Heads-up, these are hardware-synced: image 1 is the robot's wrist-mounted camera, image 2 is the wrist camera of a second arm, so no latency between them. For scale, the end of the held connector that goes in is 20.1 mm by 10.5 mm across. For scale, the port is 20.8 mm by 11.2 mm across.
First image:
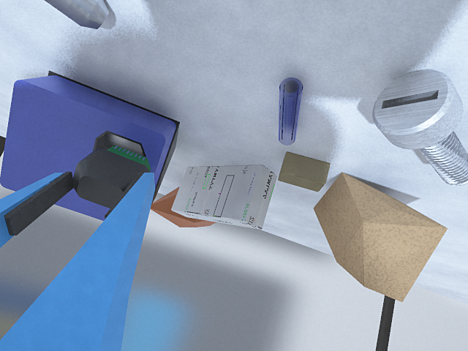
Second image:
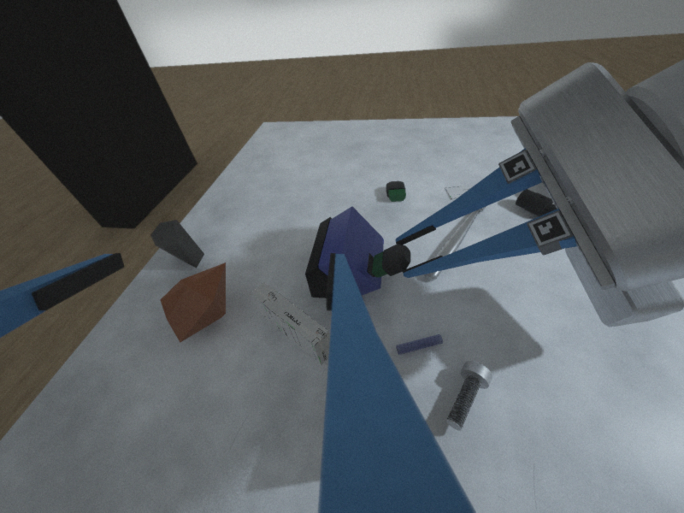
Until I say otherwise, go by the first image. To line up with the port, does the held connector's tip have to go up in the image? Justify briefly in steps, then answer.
Leading end at [127, 162], port at [120, 150]
Gap along the axis ≈ 5.9 mm
Pushed straight in, it lands at [132, 157]
Its miss has a component of 7.7 px down in the image
Scale that way ≈ 2.18 px/mm
Offset = 7.7 / 2.18 = 3.5 mm
So: Yes
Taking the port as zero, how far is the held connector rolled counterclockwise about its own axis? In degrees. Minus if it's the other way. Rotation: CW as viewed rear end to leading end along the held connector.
-2
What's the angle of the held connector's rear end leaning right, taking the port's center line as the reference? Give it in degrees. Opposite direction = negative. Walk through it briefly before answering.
Leading end at [127, 162]
30 mm back along its center line: [100, 192]
If it were straight, that would be at [100, 191]
The difference has a component of 0.2 px right
At about 2.96 px/mm, that's 0.2 / 2.96 = 0.1 mm
Its rear end leans asin(0.1 / 30) = 0° that way
So: 0
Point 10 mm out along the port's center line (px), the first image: [112, 157]
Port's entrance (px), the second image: [372, 266]
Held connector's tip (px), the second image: [376, 267]
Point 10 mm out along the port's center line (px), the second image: [381, 262]
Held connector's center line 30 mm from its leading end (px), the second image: [406, 254]
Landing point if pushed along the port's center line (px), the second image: [370, 270]
